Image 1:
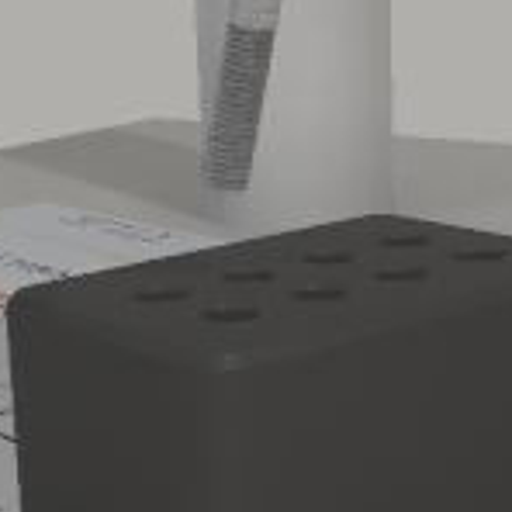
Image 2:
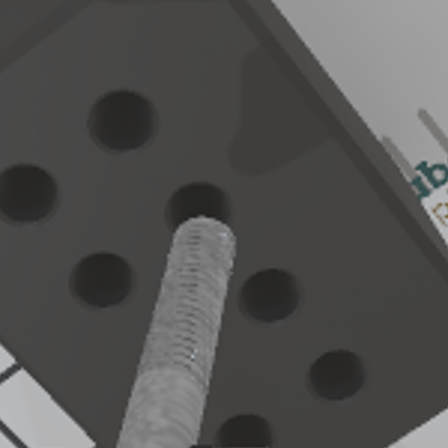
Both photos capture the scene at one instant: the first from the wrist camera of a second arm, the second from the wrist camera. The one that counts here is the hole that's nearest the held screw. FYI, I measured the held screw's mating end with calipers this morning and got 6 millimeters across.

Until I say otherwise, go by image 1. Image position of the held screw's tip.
[224, 183]
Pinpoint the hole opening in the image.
[247, 275]
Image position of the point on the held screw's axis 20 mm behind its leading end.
[251, 24]
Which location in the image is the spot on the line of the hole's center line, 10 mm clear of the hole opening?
[244, 194]
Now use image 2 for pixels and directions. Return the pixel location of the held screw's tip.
[205, 240]
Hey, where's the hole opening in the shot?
[199, 213]
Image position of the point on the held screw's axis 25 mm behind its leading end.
[158, 439]
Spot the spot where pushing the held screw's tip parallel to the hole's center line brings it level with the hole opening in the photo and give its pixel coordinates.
[196, 191]
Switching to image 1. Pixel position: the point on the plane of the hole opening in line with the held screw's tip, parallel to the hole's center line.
[227, 276]
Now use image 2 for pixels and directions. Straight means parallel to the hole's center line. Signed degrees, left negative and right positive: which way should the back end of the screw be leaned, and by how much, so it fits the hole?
+14.3°
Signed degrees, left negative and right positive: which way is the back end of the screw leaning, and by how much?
-14.3°
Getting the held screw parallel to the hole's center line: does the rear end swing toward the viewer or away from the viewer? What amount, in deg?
toward, 9.2°
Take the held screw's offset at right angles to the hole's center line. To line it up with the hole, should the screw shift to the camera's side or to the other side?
the other side
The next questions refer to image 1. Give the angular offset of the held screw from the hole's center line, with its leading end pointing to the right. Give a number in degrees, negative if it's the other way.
-11.3
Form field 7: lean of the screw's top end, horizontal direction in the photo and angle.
Right, 11.3°
